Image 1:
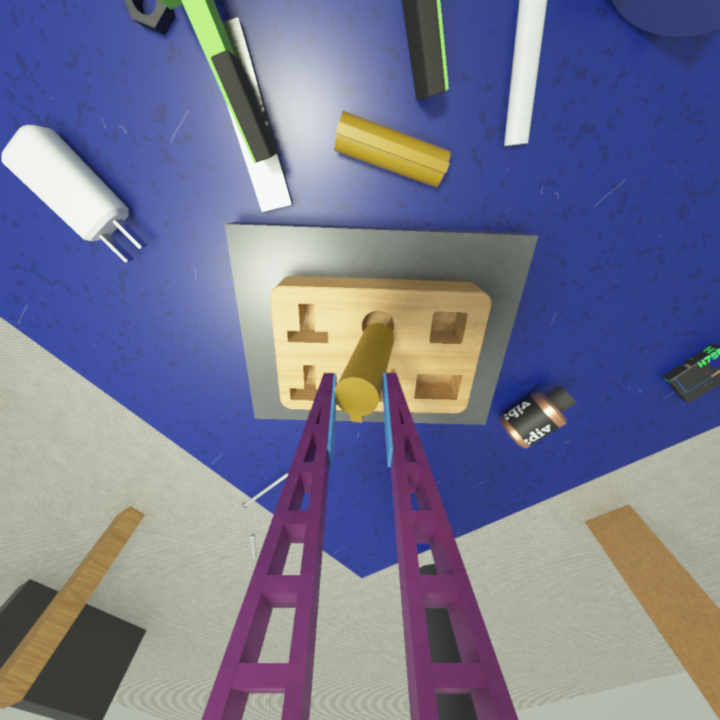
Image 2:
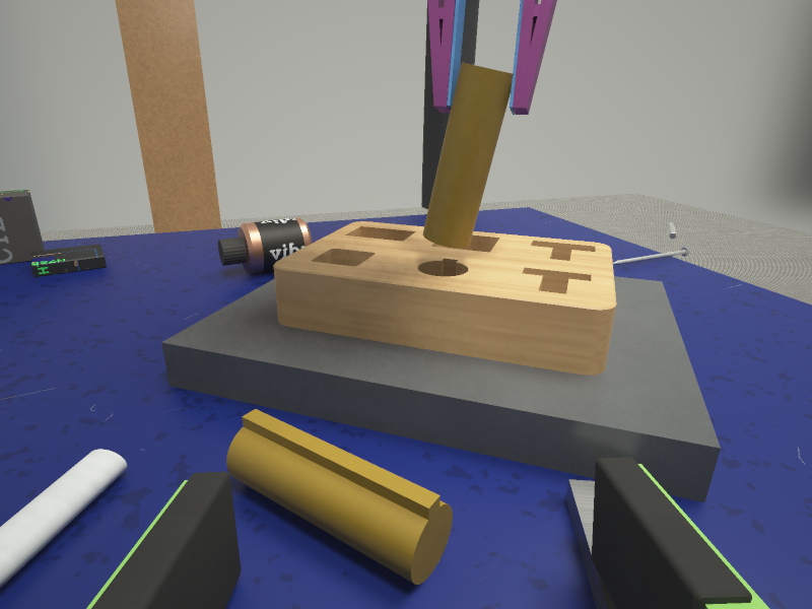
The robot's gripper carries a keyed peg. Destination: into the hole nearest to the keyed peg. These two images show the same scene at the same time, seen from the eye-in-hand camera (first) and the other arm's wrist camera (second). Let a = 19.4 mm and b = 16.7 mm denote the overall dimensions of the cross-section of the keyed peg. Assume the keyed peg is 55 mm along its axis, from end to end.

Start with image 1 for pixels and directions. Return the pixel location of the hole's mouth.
[377, 326]
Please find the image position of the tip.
[378, 338]
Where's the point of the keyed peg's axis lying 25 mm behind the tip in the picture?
[370, 360]
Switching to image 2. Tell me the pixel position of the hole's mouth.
[442, 268]
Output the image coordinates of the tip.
[446, 238]
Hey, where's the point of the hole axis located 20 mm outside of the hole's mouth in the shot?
[445, 211]
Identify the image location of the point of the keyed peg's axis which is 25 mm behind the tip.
[463, 167]
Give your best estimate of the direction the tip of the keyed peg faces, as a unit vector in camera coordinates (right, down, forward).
[-0.20, 0.88, 0.43]
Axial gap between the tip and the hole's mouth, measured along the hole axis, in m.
0.0098 m
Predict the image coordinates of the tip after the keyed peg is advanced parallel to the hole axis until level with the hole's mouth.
[445, 265]
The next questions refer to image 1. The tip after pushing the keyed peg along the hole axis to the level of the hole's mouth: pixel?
[377, 330]
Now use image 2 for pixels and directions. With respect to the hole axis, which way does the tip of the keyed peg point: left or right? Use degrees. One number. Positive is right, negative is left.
-11
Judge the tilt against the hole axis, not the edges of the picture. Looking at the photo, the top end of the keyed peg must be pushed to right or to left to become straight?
left
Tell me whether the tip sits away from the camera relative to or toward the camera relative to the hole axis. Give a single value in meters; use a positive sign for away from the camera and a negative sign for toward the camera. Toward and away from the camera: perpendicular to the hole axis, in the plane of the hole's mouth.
0.0027
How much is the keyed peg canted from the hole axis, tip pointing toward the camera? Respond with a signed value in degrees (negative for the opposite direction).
-3
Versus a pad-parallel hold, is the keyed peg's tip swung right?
no
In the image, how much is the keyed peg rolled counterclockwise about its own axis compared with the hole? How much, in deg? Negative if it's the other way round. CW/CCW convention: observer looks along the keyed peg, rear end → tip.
2
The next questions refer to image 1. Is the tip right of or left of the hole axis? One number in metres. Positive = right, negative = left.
-0.0006
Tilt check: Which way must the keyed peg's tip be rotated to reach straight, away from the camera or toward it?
The tip must be rotated 2° toward the camera.
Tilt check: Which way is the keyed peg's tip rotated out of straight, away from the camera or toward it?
The tip is rotated 2° away from the camera.
